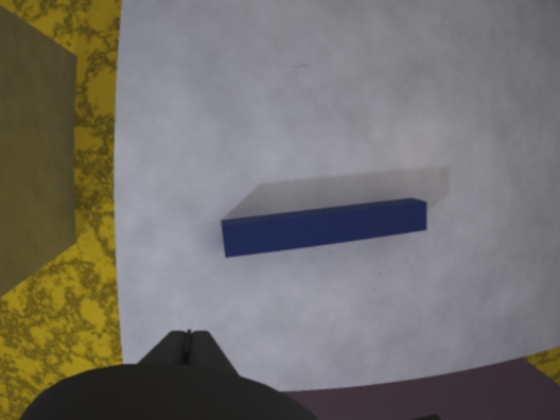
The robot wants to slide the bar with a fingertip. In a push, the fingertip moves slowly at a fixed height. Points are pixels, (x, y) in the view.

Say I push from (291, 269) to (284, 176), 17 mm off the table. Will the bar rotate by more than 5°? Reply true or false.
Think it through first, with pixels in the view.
In the view, it goes mostly up.
The center of mass is at (329, 225).
The push's line passes left of the center of mass.
Pushing up, left of the center of mass, turns it clockwise.
Answer: true
